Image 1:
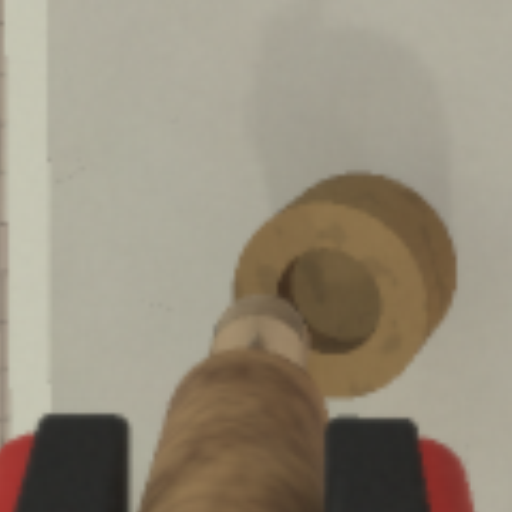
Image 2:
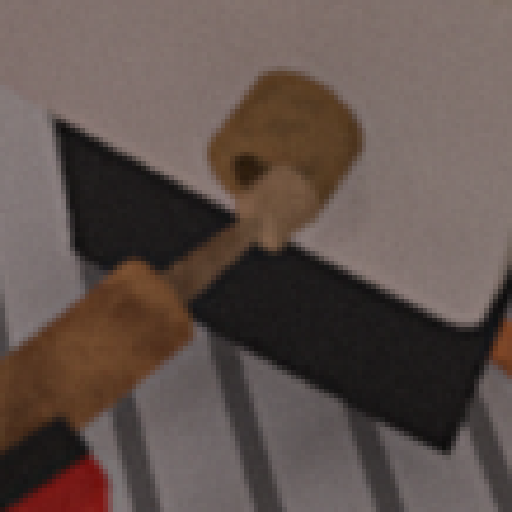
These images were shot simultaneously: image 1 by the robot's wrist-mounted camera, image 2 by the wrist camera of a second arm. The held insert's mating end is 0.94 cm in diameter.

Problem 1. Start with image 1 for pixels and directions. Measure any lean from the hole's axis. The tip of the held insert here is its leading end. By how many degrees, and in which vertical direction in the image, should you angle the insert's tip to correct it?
1.6° up

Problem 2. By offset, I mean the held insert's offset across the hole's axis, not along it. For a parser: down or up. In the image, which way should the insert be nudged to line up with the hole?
up

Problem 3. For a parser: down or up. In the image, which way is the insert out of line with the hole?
down

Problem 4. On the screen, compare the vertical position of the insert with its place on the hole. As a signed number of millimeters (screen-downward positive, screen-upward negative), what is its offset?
+4.1 mm

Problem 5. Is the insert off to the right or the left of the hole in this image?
The left

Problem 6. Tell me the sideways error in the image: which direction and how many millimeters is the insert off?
Left, 6.5 mm

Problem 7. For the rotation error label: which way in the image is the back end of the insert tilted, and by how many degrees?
Right, 15.3°
